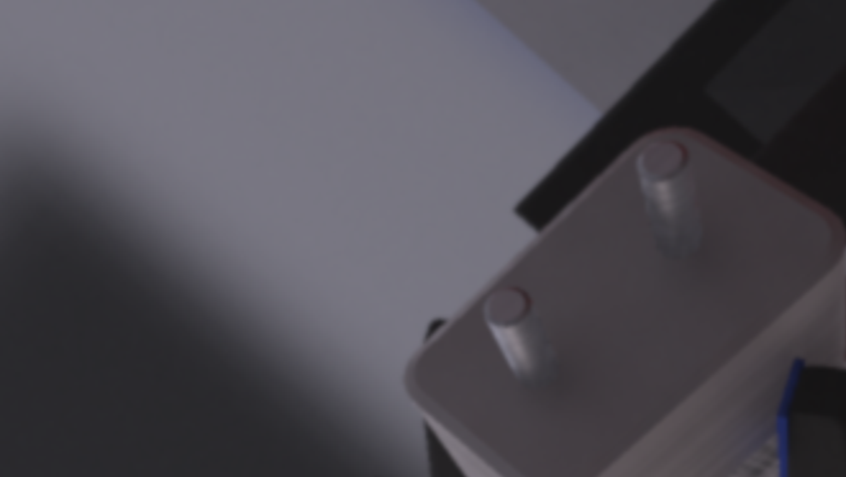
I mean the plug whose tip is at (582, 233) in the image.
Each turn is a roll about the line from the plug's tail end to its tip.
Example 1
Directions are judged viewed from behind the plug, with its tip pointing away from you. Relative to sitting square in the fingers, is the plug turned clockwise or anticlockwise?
anticlockwise
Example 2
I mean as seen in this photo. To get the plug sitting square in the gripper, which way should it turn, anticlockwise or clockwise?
anticlockwise
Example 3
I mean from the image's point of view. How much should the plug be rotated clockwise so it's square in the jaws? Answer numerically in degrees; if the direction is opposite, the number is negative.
-30
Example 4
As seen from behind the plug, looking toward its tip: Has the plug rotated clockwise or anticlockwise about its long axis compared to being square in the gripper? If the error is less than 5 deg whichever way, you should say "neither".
anticlockwise
